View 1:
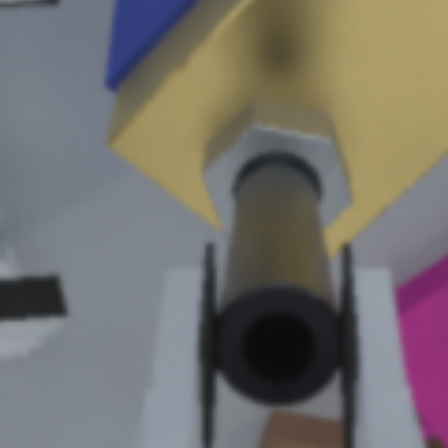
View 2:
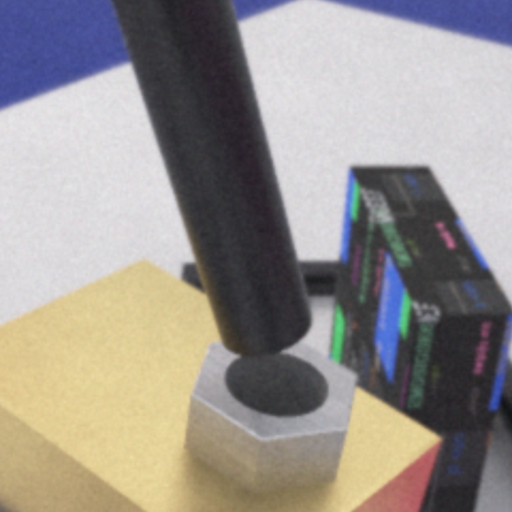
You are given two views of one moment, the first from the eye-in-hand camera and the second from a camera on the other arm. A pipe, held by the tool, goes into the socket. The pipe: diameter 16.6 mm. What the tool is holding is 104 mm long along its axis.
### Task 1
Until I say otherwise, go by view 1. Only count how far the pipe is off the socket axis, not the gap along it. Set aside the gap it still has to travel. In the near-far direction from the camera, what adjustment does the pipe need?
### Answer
Move it farther from the camera.
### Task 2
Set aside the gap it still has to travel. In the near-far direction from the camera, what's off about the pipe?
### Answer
It's too near the camera.
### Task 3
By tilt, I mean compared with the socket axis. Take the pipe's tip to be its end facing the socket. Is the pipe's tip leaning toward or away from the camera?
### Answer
It's leaning away from the camera.
